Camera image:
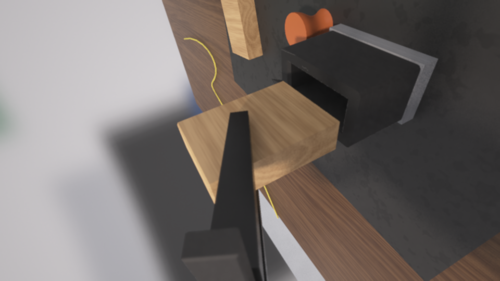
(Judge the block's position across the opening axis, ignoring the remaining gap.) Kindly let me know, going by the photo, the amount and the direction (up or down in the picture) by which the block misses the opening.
Down, 8.9 mm
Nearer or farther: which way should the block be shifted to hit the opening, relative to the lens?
Farther
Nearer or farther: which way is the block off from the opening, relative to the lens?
Nearer
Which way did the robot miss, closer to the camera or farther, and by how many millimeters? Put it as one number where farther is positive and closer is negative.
-3.9 mm
